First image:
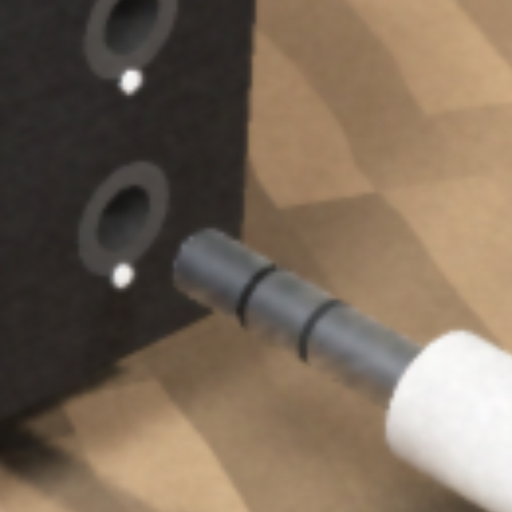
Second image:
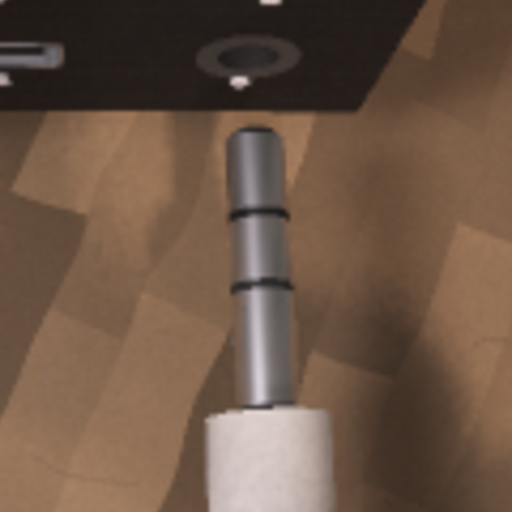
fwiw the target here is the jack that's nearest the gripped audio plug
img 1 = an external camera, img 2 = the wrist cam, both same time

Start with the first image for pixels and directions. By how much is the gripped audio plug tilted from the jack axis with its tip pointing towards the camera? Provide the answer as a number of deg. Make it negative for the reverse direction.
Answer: 0.2
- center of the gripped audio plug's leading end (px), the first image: (191, 256)
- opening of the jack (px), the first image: (123, 218)
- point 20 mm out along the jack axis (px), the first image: (278, 309)
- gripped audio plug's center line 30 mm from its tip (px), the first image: (436, 397)
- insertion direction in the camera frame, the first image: [-0.61, -0.45, 0.65]
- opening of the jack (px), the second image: (248, 57)
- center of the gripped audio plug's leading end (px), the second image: (253, 133)
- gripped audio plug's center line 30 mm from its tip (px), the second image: (268, 417)
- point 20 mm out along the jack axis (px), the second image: (257, 236)
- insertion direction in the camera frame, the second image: [0.00, -0.95, 0.30]
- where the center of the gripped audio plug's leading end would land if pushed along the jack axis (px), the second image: (249, 57)
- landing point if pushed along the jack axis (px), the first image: (124, 217)
